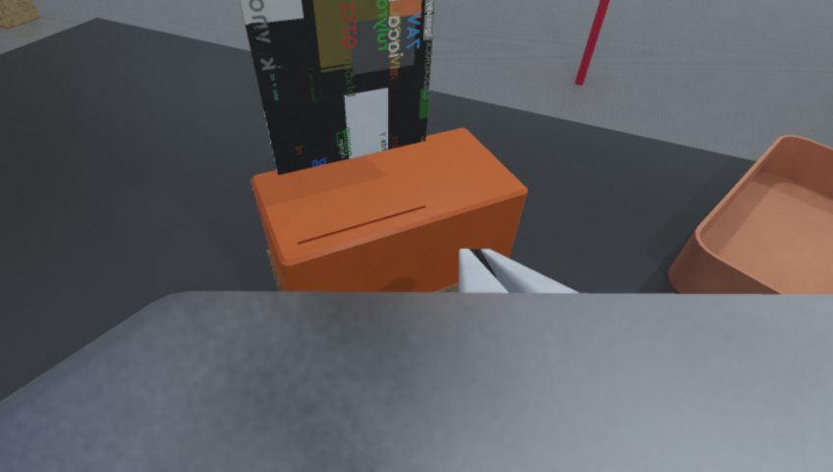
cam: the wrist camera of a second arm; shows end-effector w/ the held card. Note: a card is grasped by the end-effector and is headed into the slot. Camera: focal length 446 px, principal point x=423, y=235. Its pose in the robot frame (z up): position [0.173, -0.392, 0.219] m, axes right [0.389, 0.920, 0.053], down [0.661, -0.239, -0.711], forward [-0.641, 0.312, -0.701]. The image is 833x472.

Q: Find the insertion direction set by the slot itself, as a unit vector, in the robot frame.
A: [0.00, 0.00, -1.00]
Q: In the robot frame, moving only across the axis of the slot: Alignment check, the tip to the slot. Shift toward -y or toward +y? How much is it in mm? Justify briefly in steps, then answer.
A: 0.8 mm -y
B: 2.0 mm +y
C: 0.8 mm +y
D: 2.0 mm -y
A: Move to the right ≈ 1.9 mm, along [0.26, 0.96, 0.00]
Move away from the viewer ≈ 0.7 mm, along [-0.96, 0.26, 0.00]
y: 1.9 × 0.96 + 0.7 × 0.26 = 2.0 mm
Final answer: B
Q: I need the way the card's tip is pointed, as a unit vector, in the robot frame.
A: [0.00, 0.00, -1.00]
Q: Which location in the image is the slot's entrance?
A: x=365, y=223
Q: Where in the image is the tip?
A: x=356, y=156
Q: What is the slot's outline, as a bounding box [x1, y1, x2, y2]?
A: [299, 205, 424, 244]
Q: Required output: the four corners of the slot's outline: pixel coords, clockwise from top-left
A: x=299, y=241, x=423, y=205, x=424, y=207, x=300, y=244
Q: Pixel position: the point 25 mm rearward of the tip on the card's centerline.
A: x=351, y=89
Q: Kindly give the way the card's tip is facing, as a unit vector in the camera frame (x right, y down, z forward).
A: [-0.05, 0.71, 0.70]
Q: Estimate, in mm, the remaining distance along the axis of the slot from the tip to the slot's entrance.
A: 32.7 mm
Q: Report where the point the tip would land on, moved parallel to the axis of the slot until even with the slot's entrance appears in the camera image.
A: x=360, y=225
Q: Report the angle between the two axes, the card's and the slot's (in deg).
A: 0
